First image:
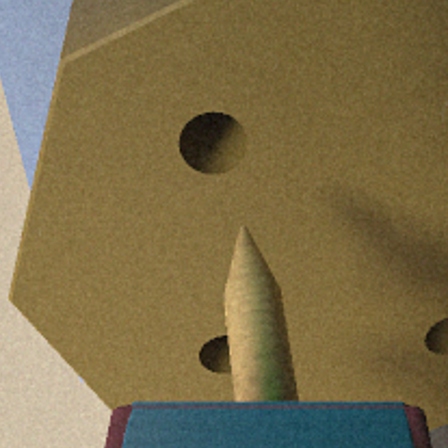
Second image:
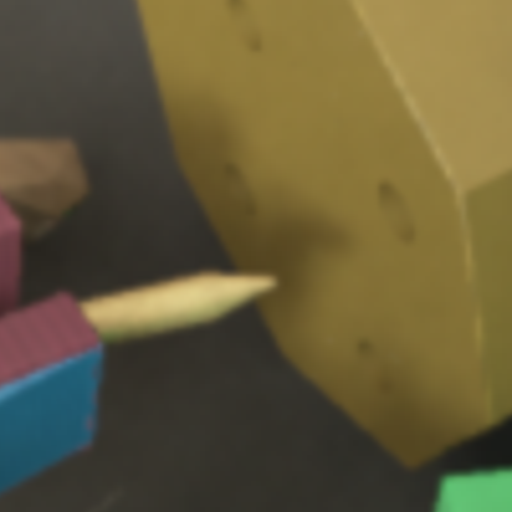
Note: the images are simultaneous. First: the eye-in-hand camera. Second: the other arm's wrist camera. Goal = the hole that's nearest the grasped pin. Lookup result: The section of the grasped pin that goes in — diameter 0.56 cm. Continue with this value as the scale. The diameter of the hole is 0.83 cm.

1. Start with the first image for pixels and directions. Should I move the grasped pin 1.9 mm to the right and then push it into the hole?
Not yet. That move goes the wrong way. Swing the grasped pin's rear end 14.7 degrees nearer to the camera, pivoting on its leading end. Shift the grasped pin 1.9 mm to the left. Then slide it straight in.
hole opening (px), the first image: (213, 144)
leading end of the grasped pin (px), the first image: (243, 228)
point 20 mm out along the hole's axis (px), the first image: (226, 242)
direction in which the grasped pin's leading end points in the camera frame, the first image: [-0.12, -0.85, 0.51]
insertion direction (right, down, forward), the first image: [-0.12, -0.69, 0.71]
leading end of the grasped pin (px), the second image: (274, 281)
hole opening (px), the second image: (396, 212)
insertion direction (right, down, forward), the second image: [0.82, -0.46, 0.33]
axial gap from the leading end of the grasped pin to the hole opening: 17.9 mm
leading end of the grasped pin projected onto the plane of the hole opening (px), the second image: (394, 221)
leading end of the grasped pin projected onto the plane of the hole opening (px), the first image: (229, 143)
